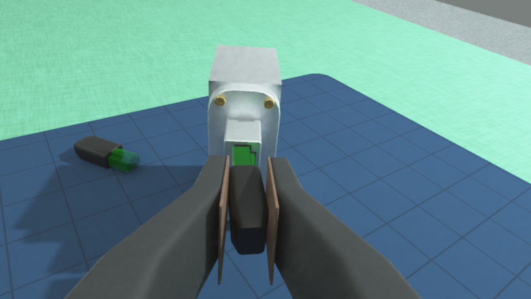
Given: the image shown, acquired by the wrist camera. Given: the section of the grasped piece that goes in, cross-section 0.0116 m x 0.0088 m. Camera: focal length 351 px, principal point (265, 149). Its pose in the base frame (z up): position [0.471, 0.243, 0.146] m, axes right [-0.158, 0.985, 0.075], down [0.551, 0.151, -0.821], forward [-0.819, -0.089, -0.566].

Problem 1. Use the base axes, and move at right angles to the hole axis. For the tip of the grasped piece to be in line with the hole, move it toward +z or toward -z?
-z

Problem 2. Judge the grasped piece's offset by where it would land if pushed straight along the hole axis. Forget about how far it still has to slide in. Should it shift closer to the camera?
No

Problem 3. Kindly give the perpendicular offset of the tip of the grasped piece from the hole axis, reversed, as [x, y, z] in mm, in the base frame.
[-0.1, 0.7, -1.2]

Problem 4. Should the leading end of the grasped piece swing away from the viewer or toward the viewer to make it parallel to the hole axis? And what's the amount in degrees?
toward, 1.1°

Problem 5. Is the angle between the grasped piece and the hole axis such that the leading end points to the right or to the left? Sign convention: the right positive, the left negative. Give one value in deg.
-6.0

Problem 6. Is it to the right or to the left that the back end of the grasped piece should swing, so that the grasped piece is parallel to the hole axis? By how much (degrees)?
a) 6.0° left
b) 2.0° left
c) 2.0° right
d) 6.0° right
a

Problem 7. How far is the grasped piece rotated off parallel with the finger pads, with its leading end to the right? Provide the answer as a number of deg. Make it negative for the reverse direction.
-6.0

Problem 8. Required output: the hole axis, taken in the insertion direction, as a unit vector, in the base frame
[-0.98, -0.19, 0.00]

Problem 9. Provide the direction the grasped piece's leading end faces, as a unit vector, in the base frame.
[-0.96, -0.29, -0.02]

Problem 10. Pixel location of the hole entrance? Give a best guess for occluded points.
(242, 156)

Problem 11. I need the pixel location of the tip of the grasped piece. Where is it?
(240, 158)

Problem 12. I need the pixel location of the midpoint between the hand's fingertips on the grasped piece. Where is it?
(247, 187)

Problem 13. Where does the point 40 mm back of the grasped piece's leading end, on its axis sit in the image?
(250, 233)

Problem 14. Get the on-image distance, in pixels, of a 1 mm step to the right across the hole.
2.4

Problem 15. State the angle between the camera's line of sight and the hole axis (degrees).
35.9°

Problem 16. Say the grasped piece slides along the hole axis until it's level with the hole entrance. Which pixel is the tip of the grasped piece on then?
(240, 154)
